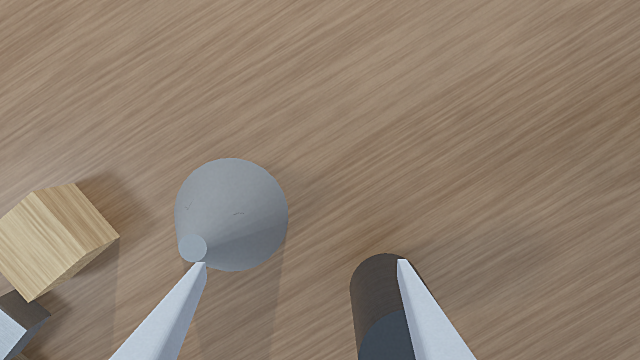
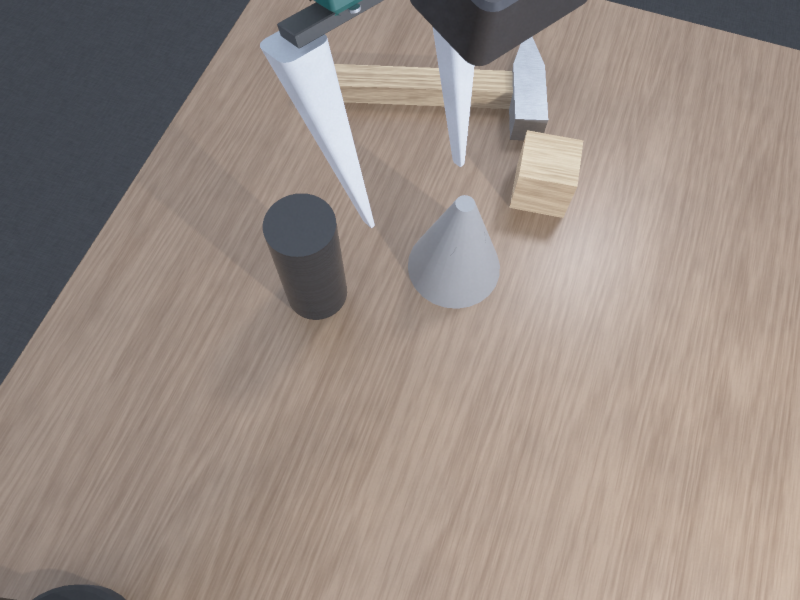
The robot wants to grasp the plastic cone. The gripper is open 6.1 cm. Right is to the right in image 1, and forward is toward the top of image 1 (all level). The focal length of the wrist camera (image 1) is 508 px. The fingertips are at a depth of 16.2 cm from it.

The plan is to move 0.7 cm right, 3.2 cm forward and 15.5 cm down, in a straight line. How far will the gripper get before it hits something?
All the way
